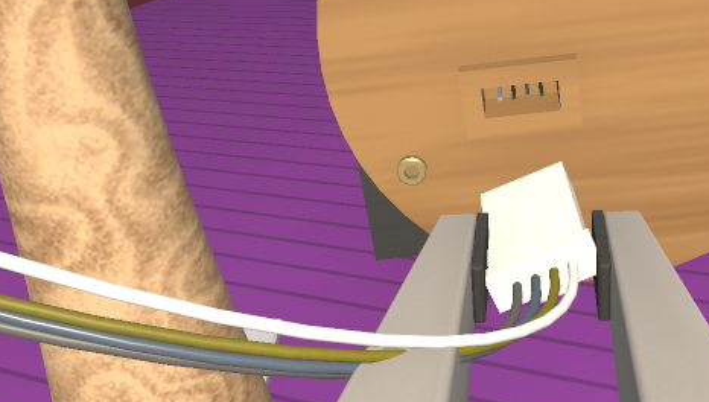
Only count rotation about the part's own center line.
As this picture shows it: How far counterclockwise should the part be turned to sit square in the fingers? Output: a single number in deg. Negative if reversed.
-21
